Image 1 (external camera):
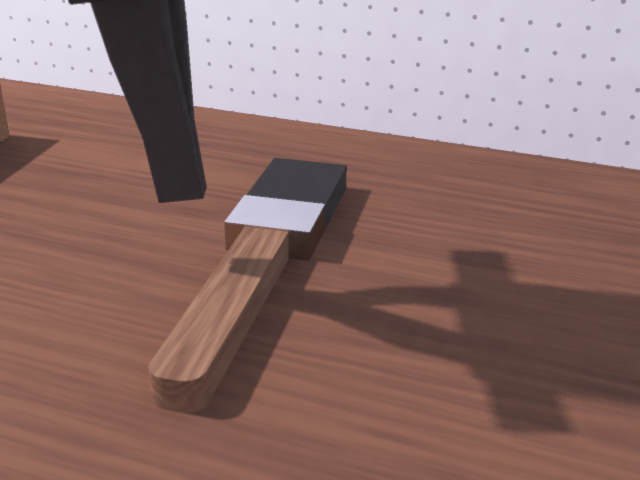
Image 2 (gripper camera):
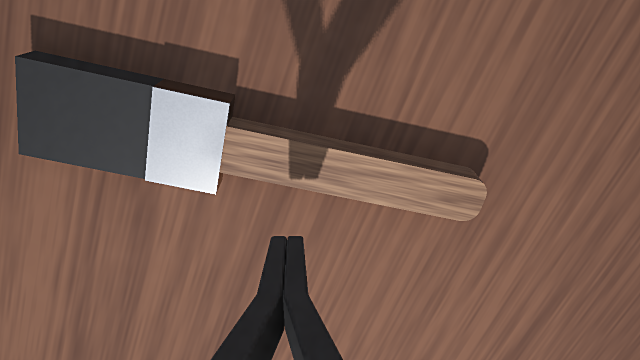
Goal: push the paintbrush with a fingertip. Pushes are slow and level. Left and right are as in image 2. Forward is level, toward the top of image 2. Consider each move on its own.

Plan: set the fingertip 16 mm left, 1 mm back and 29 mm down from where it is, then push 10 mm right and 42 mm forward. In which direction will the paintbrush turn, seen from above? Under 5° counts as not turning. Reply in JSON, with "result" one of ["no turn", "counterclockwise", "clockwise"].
{"result": "counterclockwise"}

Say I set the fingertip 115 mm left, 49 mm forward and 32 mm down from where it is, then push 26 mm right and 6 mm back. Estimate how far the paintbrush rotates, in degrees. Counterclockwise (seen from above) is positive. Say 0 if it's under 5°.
0

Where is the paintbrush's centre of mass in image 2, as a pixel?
(230, 145)

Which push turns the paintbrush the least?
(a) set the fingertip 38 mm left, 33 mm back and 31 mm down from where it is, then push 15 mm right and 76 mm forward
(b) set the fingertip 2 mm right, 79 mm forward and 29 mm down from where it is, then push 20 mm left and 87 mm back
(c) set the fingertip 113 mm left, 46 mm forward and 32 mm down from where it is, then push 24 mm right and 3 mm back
(c)

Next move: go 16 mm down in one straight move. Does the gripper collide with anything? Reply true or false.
false
